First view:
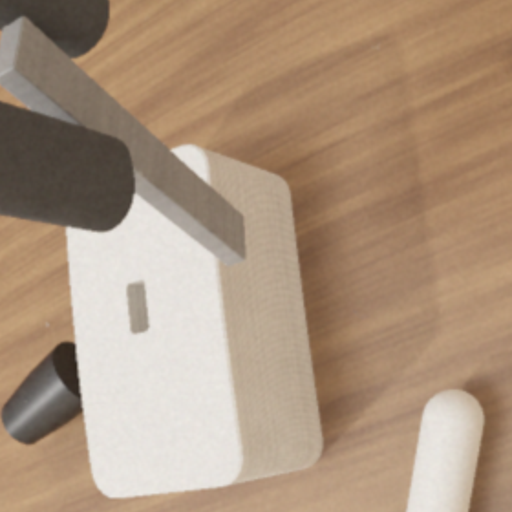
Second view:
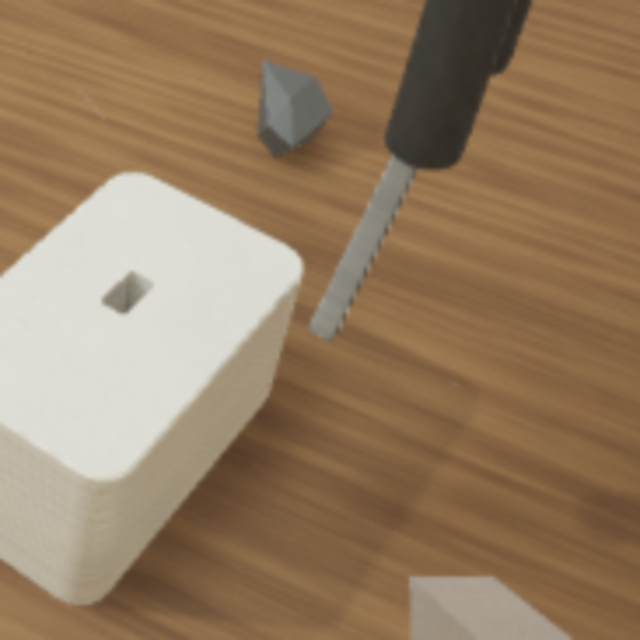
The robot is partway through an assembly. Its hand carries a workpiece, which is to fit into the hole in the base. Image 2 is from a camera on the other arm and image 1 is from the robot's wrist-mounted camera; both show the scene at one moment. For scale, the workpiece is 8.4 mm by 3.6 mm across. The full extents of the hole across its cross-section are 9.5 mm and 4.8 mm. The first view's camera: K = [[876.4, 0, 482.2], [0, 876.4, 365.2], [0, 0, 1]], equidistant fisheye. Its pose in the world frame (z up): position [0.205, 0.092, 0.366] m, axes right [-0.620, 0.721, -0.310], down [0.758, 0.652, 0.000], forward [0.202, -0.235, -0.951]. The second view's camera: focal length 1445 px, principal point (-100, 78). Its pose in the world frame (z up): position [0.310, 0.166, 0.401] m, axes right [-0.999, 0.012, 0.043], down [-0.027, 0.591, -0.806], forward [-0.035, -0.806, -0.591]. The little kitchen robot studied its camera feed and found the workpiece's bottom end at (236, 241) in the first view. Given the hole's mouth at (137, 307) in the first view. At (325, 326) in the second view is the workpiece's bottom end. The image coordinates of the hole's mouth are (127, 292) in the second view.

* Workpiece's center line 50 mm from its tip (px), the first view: (21, 57)
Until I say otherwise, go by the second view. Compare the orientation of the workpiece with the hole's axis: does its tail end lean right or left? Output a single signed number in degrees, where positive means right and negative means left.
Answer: 9
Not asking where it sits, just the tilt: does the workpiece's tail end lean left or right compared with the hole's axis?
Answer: Right
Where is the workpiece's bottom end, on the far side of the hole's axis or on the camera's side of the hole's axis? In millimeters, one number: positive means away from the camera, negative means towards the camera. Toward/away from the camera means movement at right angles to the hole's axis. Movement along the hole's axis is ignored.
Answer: -6.0
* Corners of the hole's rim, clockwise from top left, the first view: (125, 284), (144, 278), (150, 330), (130, 335)
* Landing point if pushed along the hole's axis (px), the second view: (311, 372)
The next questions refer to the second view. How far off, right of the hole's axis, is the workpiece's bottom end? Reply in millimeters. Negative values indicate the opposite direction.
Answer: 28.9
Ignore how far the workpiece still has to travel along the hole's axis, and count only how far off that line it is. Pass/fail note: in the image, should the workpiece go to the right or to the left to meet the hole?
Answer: To the left
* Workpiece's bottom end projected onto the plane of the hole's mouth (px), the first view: (268, 248)
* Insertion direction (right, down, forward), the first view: [0.31, 0.00, 0.95]
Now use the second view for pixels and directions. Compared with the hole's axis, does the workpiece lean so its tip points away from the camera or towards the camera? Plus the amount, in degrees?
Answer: Towards, 16°
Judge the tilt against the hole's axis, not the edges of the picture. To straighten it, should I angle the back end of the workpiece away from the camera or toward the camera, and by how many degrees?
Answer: Toward the camera, 16 degrees
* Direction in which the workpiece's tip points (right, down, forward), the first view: [0.28, 0.31, 0.91]
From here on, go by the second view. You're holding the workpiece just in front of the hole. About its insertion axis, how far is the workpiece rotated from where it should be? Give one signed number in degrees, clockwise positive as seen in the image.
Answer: -7°
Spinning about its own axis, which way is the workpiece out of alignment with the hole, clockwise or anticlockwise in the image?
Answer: It's out anticlockwise.
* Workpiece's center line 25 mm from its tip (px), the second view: (398, 177)
